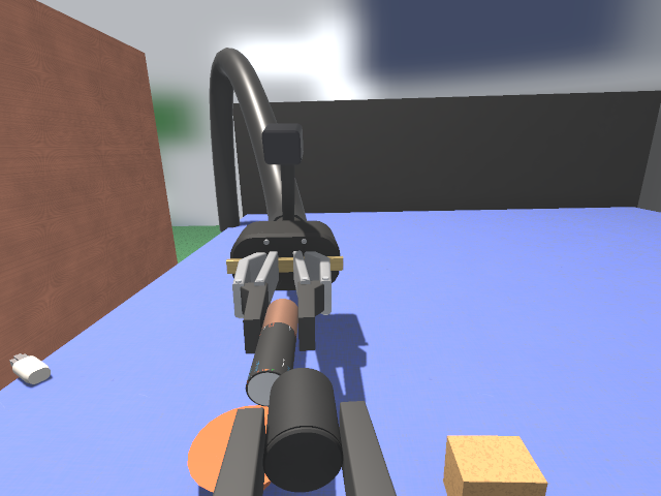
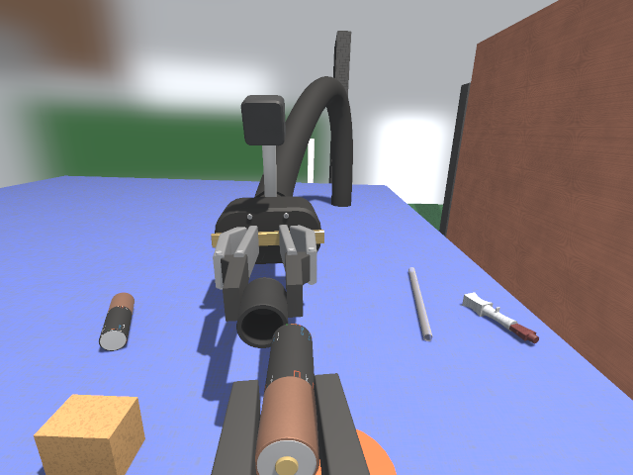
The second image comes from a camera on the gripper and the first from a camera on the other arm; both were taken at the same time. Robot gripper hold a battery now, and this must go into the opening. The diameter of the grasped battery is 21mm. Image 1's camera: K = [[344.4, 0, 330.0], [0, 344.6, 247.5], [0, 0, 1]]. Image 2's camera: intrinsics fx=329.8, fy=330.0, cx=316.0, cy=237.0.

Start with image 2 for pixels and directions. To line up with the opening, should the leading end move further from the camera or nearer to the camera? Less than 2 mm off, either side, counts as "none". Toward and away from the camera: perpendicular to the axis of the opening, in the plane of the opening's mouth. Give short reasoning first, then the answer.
Image 2: leading end at (292, 341), opening at (262, 327)
Image 1: leading end at (268, 389), opening at (302, 394)
Let g be the gap along the axis, d the offset away from image 2's camera, and s the offset to the right in image 2
s ≈ 15.7 mm
In image 2 it looks 6.5 mm out along the axis: 0.55 g + 0.84 d - 0.06 s = 6.5
In image 1 it looks 2.8 mm out along the axis: 0.63 g - 0.77 d - 0.03 s = 2.8
Solving: g = 8.9 mm, d = 3.0 mm
So: Nearer
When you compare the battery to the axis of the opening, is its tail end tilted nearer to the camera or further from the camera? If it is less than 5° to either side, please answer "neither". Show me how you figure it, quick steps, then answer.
If it were straight, the battery would be seen about 35° from end-on
It's seen about 32° from end-on
Its tail end leans 35 - 32 = 3° nearer to the camera, so its leading end points further from the camera
So: neither
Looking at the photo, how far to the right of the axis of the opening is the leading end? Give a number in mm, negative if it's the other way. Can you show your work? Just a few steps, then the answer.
Leading end at (292, 341), opening at (262, 327)
Gap along the axis ≈ 9.0 mm
Pushed straight in, it lands at (291, 331)
Its miss has a component of 29.0 px to the right
Scale that way ≈ 1.85 px/mm
Offset = 29.0 / 1.85 = 15.7 mm
So: 15.7
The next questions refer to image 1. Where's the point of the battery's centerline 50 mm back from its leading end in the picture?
(279, 329)
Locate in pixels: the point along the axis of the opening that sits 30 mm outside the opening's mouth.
(301, 354)
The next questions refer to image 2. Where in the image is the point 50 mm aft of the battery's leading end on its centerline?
(288, 415)
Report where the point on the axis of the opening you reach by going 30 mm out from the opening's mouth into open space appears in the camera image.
(259, 364)
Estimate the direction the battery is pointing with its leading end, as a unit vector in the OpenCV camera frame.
[-0.05, -0.26, 0.96]
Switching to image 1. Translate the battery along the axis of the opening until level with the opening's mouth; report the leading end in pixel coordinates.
(266, 403)
